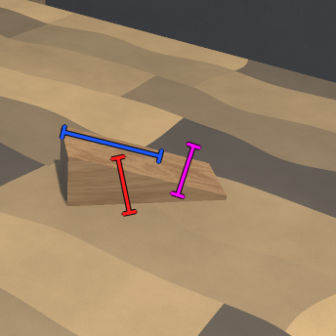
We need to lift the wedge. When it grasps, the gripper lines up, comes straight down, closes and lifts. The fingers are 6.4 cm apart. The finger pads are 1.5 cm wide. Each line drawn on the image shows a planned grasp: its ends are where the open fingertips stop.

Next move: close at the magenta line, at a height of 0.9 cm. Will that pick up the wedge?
No
